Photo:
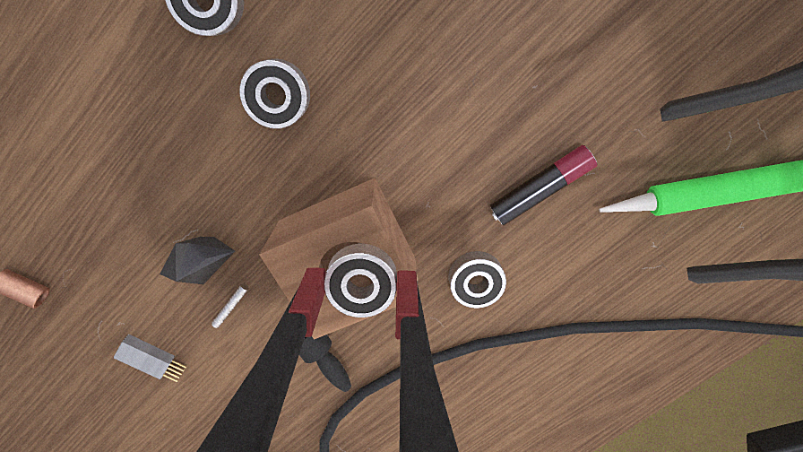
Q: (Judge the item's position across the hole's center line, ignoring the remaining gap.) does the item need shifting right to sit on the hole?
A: no
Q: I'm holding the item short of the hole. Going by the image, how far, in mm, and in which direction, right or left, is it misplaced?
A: 3.4 mm, right
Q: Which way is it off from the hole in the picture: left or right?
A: Right
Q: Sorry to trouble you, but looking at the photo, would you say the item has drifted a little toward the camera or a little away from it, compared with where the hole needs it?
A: toward
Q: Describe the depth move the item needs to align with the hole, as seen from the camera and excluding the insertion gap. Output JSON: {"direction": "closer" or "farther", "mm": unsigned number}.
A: {"direction": "farther", "mm": 4.3}
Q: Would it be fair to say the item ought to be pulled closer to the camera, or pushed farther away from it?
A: pushed
